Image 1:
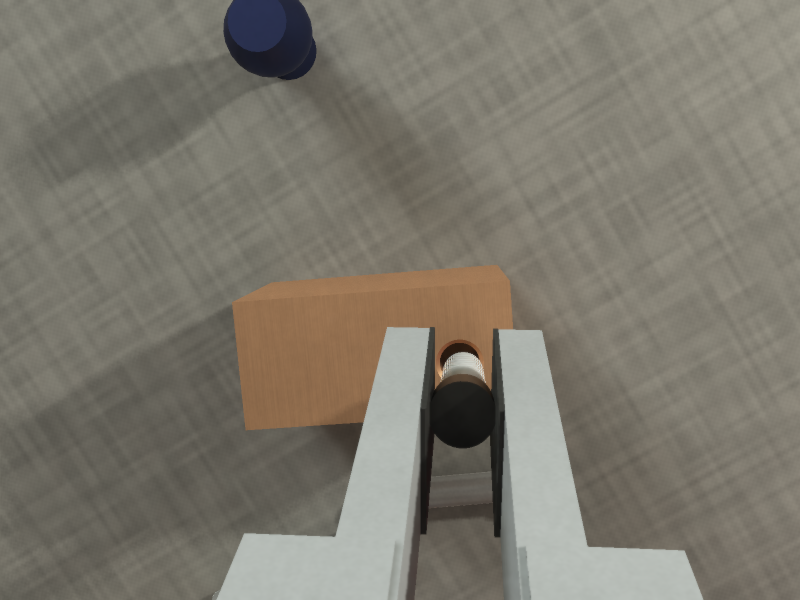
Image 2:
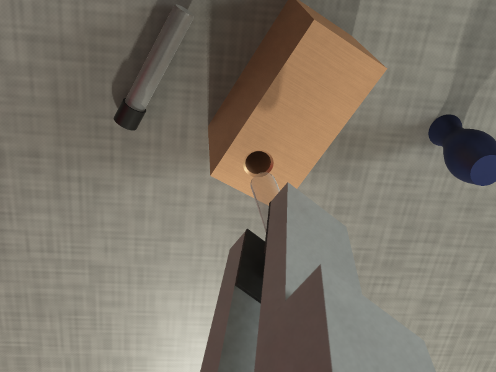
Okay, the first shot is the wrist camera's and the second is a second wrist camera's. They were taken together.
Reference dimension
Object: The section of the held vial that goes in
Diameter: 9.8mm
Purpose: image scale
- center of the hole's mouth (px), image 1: x=459, y=363
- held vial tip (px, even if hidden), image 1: x=463, y=371
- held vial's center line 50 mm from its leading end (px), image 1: x=462, y=406
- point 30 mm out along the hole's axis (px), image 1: x=462, y=389
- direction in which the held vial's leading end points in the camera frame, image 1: [0.08, -0.04, 1.00]
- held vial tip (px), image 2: x=262, y=182
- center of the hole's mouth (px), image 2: x=258, y=163
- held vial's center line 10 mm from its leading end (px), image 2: x=267, y=196
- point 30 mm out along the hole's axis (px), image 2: x=267, y=201
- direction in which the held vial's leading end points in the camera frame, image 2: [-0.16, -0.50, 0.85]
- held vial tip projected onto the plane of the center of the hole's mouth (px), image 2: x=258, y=165
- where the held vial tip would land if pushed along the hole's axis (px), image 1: x=461, y=360
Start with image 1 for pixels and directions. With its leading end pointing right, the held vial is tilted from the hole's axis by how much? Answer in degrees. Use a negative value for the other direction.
1.5
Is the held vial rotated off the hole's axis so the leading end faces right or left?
right
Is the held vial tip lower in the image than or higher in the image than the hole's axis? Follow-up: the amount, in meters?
higher, 0.0007 m
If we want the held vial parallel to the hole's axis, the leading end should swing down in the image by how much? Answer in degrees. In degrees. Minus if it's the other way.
-4.4
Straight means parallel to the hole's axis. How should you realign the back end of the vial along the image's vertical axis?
Tilt it down
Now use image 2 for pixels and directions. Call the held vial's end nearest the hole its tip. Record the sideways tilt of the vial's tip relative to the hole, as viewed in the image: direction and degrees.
Left, 4.0°
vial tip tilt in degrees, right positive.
-4.0
